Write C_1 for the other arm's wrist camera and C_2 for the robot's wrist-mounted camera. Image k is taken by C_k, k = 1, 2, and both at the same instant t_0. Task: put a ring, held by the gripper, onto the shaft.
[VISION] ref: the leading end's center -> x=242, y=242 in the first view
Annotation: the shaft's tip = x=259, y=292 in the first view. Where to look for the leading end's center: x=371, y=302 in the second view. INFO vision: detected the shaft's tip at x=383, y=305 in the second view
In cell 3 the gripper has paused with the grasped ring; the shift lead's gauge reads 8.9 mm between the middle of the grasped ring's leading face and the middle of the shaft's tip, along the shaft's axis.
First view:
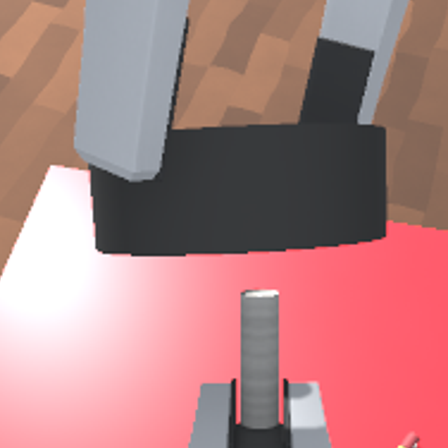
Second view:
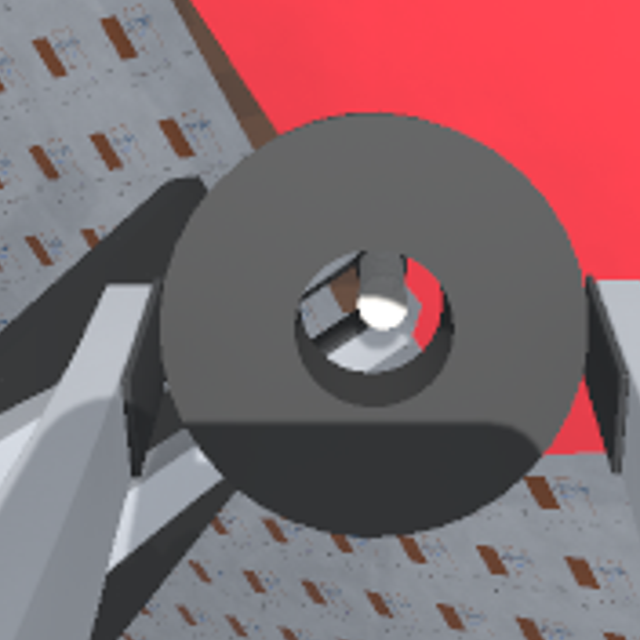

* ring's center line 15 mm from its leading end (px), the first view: x=237, y=154
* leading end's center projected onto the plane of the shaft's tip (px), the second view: x=371, y=286
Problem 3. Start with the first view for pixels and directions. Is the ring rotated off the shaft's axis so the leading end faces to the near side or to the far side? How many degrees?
near side, 3.5 deg
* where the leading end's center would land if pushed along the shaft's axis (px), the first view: x=242, y=292
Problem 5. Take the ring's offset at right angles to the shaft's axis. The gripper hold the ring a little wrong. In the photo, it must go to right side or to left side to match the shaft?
Right side
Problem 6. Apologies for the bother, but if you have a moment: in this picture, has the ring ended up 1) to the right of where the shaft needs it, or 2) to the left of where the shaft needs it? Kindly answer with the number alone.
2
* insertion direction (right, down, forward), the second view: [0.01, -0.16, 0.99]
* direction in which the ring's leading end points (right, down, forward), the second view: [-0.01, -0.08, 1.00]
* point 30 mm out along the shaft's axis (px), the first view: x=259, y=116
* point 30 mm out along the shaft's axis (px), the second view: x=385, y=370
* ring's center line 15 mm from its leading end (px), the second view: x=373, y=324
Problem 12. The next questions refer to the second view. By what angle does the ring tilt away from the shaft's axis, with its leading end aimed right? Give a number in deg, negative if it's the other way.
-1.1
